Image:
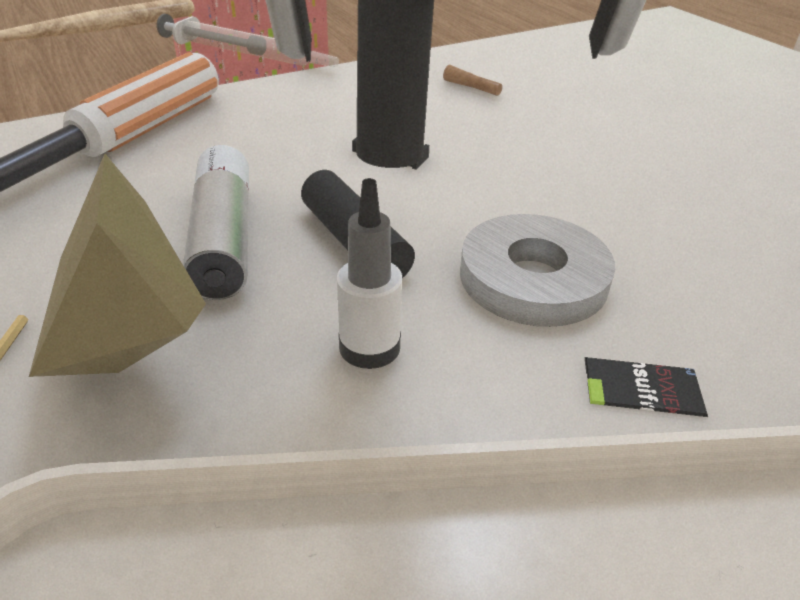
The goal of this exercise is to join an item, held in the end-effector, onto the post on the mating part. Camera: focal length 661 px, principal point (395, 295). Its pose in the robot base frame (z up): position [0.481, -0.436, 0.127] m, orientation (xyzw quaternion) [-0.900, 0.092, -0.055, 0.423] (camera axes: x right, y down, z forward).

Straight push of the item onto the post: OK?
No. Swing the item's back end 5° toward the viewer, pivoting on its leading end. Shift the item 5 mm to the left and 5 mm toward the viewer. Then guide it straight on.
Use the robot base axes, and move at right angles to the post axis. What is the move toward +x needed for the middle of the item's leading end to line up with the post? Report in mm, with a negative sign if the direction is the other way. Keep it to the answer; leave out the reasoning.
-5
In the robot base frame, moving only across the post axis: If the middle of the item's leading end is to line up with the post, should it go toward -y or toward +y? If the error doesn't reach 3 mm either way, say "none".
-y
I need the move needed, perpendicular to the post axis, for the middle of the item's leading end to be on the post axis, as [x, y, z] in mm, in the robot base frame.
[-5.5, -3.9, 0.0]
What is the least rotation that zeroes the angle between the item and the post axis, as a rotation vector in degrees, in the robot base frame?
[4, -2, 0]
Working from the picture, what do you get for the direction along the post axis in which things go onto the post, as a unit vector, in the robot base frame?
[0.00, 0.00, -1.00]
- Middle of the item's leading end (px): (389, 154)
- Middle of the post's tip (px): (369, 181)
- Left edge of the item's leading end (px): (356, 153)
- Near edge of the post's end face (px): (369, 185)
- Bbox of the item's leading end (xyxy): [356, 141, 422, 168]
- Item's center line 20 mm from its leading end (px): (393, 65)
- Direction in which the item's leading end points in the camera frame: [-0.04, 0.82, 0.57]
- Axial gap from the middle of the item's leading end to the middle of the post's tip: 4 mm
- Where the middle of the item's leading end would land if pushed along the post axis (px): (389, 171)
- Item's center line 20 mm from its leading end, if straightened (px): (391, 67)
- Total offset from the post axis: 7 mm
